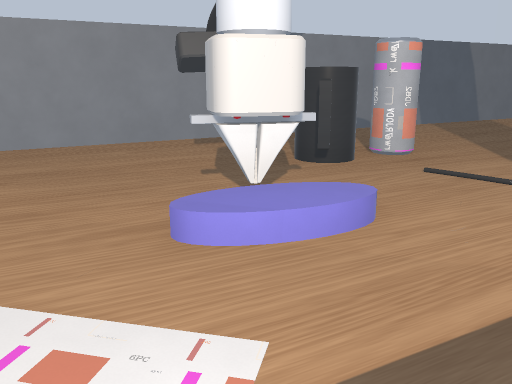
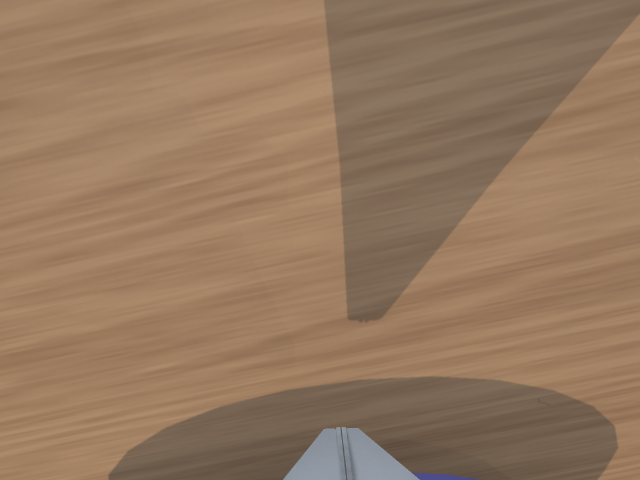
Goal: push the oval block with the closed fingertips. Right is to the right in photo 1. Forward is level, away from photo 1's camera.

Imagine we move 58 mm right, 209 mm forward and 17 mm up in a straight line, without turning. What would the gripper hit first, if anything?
The mug
